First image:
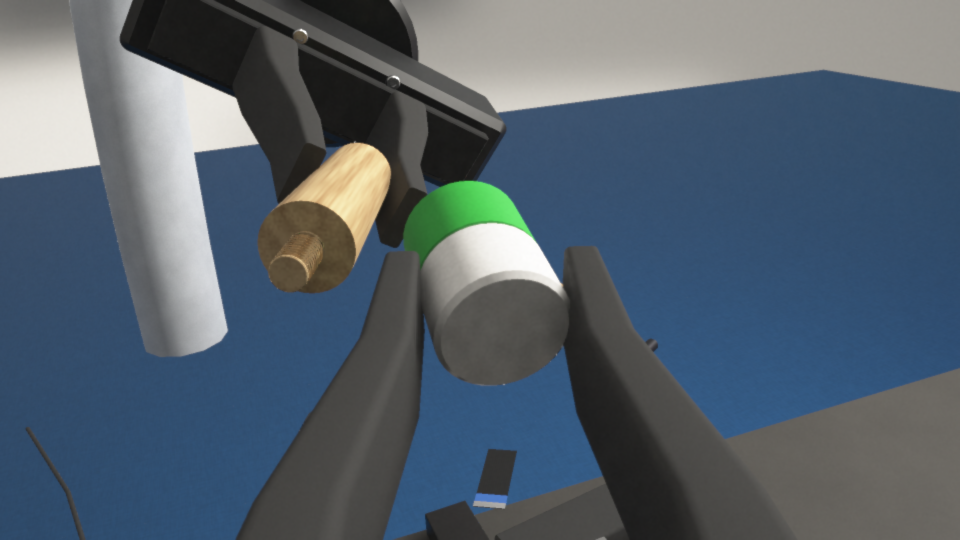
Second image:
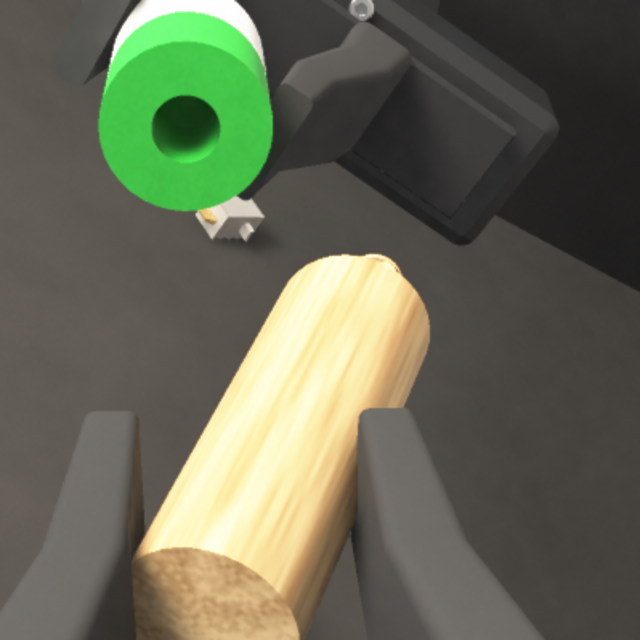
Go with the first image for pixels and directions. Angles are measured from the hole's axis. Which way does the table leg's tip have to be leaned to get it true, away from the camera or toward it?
Away
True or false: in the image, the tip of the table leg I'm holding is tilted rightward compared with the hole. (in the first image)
False
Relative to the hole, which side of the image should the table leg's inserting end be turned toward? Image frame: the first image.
Right
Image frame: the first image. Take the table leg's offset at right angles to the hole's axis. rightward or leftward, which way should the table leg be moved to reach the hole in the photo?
rightward
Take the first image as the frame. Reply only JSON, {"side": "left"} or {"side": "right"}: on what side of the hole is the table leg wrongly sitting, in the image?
{"side": "left"}
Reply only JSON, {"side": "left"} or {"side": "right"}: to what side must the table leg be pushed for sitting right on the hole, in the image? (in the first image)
{"side": "right"}
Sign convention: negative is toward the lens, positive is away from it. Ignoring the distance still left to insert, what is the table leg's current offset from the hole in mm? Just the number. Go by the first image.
0.6
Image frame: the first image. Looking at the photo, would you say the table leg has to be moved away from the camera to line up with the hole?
No
